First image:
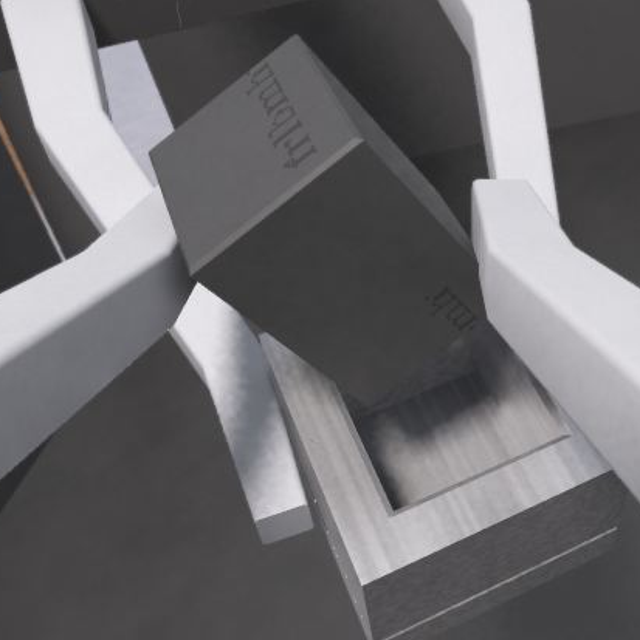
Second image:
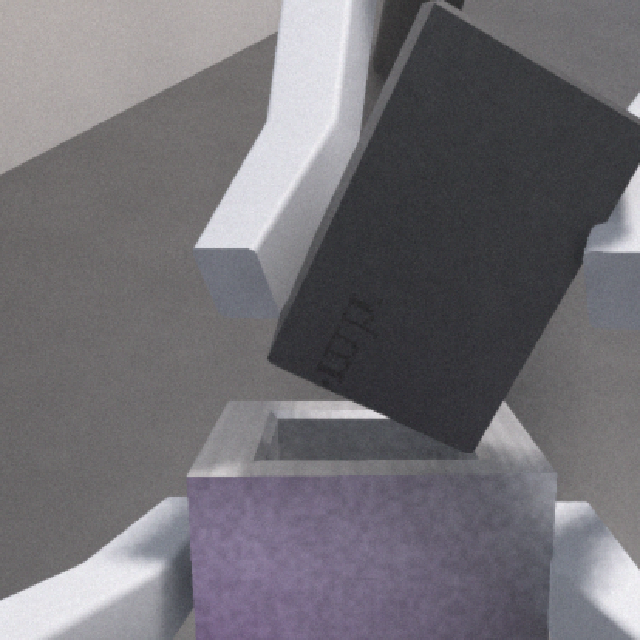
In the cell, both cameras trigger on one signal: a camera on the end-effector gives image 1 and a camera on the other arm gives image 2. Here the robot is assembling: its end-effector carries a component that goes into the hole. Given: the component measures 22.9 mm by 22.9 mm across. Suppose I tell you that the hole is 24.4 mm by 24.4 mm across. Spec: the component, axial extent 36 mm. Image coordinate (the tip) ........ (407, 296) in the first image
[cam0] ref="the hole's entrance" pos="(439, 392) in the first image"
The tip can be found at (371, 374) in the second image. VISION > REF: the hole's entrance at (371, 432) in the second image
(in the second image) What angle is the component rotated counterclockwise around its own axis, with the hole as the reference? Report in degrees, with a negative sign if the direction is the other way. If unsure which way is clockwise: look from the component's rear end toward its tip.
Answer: 0.7
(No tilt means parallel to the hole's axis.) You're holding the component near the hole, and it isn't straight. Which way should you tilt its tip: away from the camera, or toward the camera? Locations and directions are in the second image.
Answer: toward
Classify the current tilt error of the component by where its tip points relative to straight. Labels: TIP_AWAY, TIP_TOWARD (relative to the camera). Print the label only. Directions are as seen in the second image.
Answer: TIP_AWAY
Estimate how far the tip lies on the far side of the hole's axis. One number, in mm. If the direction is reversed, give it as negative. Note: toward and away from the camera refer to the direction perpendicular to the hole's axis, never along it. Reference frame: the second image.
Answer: -10.5
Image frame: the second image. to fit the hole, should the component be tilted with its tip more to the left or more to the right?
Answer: right
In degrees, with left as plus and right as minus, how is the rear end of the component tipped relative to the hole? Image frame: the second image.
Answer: -26.2°
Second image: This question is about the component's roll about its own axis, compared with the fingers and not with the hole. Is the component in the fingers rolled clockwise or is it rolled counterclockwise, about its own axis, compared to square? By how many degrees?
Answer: 24.9° counterclockwise
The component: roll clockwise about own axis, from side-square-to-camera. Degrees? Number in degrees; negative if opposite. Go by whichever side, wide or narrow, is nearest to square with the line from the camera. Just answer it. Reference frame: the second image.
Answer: -8.5
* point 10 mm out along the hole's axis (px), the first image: (438, 354)
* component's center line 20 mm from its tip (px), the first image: (326, 220)
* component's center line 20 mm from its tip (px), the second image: (455, 210)
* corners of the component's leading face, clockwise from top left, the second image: (287, 304), (451, 383), (465, 453), (270, 363)
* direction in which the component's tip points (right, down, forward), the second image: [-0.47, 0.81, 0.35]
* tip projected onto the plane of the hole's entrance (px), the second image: (371, 453)
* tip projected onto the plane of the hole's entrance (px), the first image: (409, 332)
